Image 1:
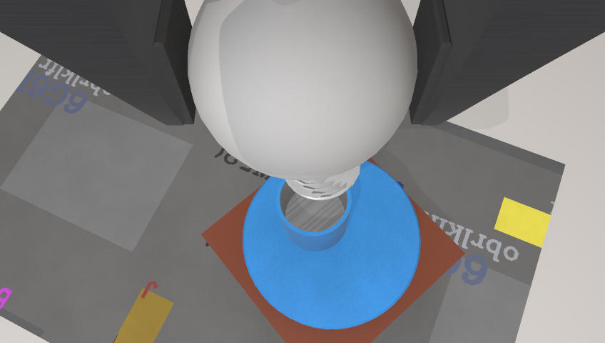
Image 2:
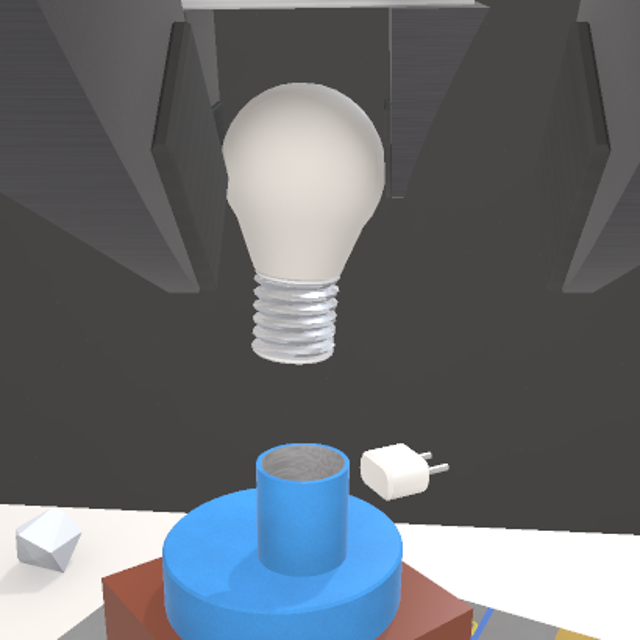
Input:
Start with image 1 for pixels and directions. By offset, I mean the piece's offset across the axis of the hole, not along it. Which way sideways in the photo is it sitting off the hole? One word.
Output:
right

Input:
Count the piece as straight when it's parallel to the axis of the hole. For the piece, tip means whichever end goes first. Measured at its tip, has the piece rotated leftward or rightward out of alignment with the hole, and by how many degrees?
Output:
Rightward, 3°
